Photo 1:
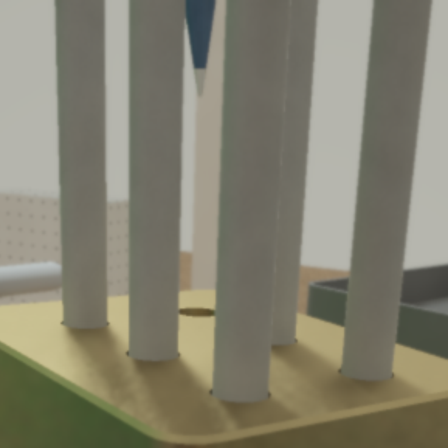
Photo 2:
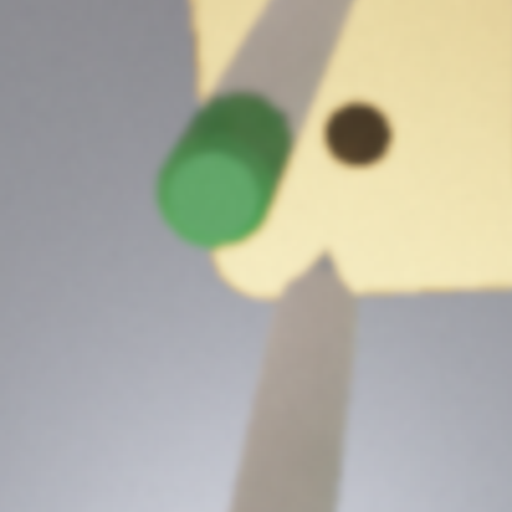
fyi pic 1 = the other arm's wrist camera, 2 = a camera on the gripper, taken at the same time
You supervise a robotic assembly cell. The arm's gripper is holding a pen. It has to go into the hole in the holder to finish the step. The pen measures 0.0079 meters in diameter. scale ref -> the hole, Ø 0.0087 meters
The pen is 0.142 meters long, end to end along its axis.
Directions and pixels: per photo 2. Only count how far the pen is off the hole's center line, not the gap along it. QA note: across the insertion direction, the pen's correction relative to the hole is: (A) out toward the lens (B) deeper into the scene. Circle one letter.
A
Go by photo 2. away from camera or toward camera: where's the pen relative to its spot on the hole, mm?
away from camera, 2.0 mm
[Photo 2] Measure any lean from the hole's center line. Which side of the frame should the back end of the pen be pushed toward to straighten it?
Left
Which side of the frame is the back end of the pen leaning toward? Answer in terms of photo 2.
Right
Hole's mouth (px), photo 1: (197, 312)
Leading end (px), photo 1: (200, 96)
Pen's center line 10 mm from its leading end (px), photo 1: (199, 35)
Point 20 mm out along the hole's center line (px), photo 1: (200, 205)
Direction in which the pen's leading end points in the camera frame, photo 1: [-0.02, 0.93, 0.38]
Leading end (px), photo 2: (326, 249)
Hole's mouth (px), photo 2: (357, 135)
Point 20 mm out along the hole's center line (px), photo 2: (344, 180)
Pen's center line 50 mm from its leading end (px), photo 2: (294, 445)
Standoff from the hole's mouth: 38.7 mm
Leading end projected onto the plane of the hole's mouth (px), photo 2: (355, 151)
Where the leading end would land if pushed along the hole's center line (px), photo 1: (194, 310)
